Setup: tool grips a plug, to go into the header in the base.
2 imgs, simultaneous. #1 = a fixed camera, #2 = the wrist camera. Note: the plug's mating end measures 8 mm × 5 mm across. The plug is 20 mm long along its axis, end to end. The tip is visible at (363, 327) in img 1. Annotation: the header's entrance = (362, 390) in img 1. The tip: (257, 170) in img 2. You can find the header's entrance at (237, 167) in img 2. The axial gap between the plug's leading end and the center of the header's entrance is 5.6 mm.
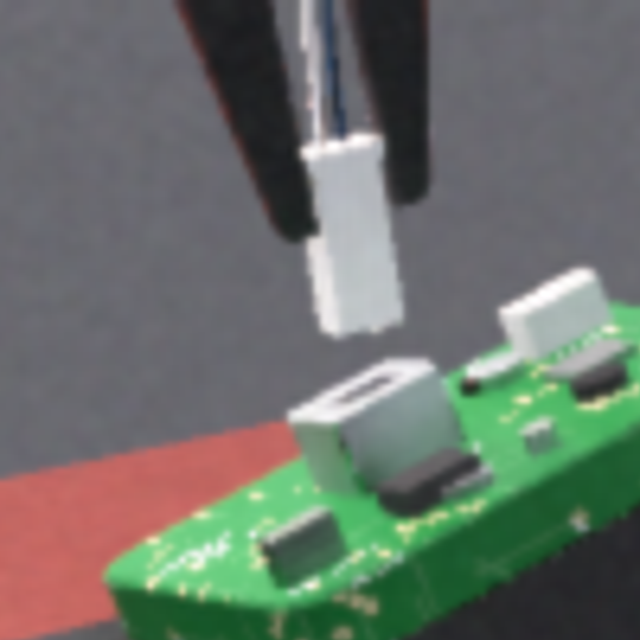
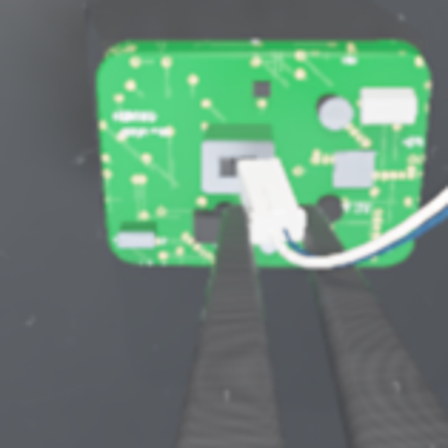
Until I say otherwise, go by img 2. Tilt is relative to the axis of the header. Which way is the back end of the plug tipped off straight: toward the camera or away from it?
The back end is tipped away from the camera.
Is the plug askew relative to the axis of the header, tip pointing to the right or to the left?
Left
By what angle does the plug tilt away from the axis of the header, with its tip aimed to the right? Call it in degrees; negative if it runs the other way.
-11.6
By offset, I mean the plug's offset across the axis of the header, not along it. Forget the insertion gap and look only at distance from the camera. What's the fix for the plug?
Move it away from the camera.
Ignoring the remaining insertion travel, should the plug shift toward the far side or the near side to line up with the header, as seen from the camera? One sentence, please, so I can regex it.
It should shift toward the far side.
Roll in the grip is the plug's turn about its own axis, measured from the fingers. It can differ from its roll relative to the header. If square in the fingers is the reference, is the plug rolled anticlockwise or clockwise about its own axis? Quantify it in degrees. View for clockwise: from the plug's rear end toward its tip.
0.0 degrees
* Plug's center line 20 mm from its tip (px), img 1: (333, 147)
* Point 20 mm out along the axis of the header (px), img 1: (294, 222)
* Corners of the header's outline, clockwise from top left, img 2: (218, 156), (257, 156), (257, 178), (218, 178)
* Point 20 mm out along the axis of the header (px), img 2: (234, 216)
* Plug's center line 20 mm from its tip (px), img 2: (277, 229)
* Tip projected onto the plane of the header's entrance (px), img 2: (257, 157)
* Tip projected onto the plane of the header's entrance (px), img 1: (381, 374)
